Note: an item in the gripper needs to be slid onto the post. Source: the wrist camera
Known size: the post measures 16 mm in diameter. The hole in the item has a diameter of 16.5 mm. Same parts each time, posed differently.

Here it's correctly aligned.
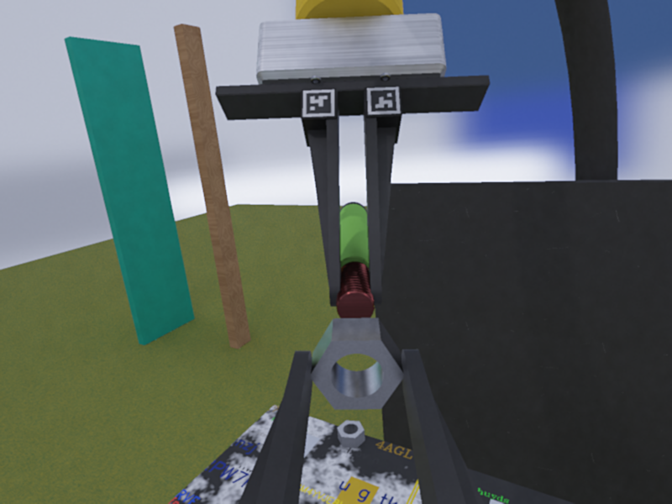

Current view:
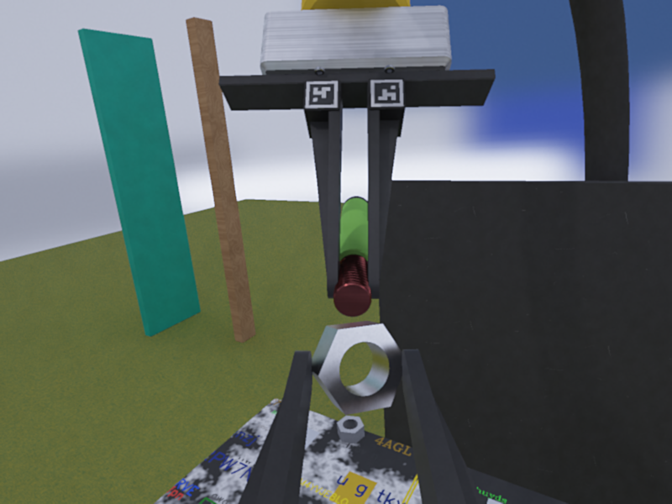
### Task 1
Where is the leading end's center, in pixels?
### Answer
(350, 361)

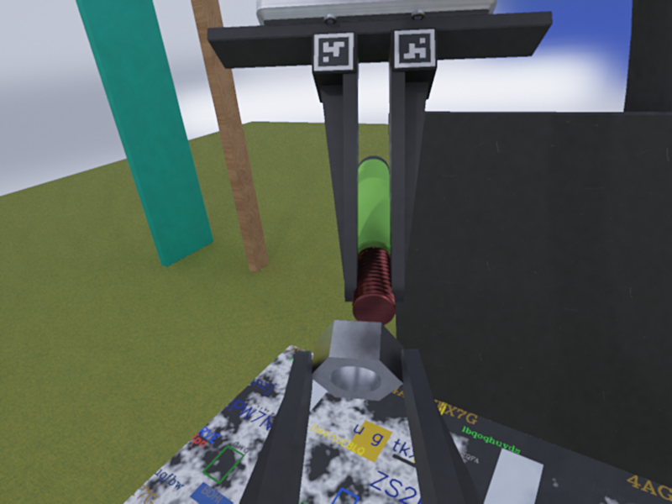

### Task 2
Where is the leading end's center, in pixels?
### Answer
(359, 343)

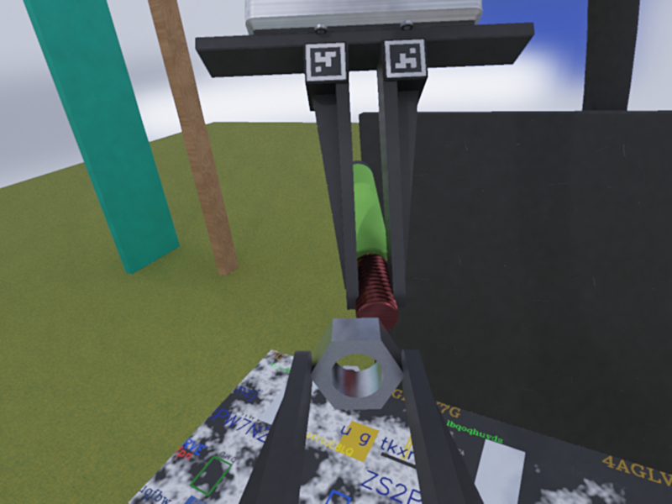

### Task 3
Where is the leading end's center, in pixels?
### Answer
(356, 350)

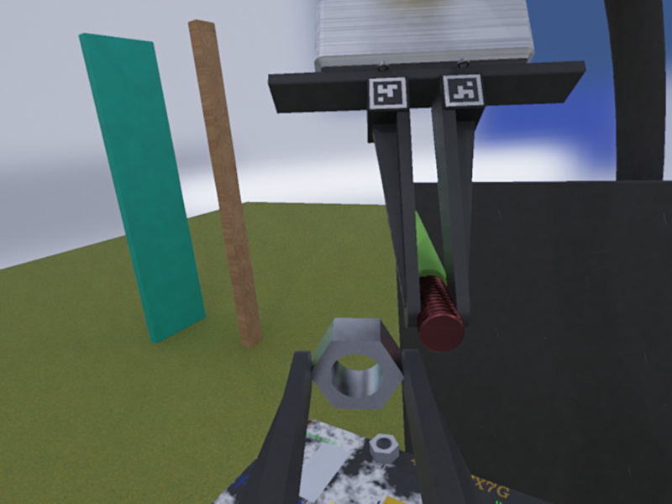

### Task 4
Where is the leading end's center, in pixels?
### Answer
(358, 350)

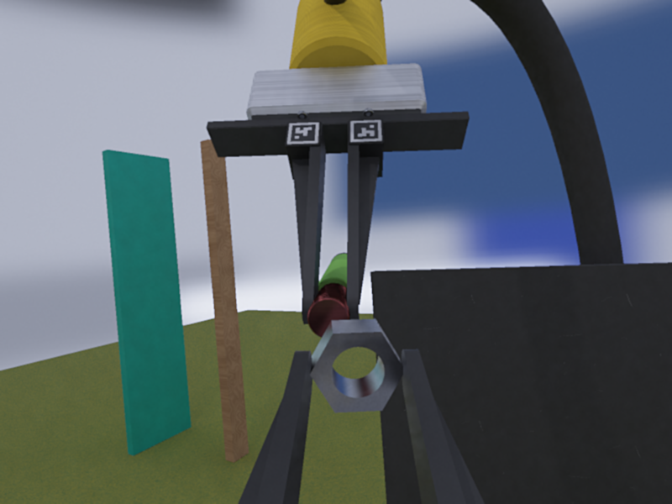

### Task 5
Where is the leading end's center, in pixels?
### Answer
(354, 355)

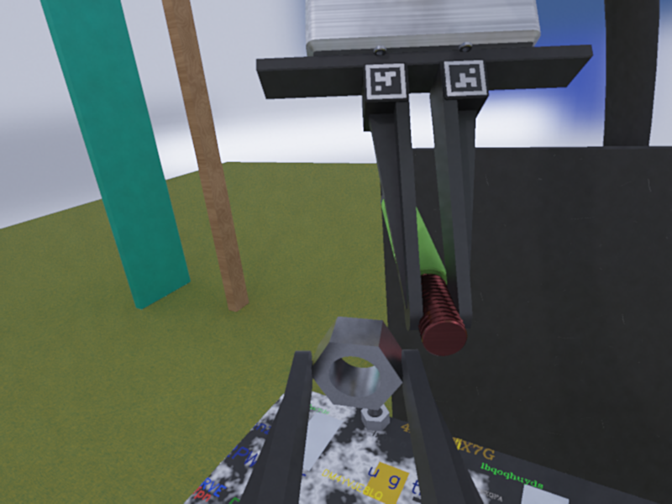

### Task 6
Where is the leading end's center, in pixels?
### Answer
(360, 349)

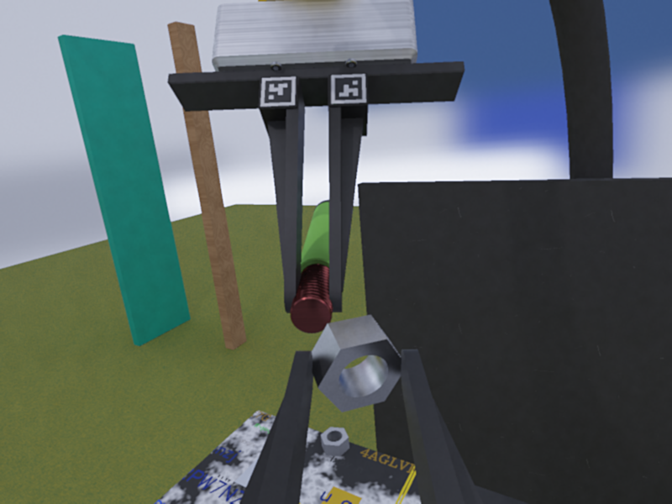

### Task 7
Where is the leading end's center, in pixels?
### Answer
(349, 349)
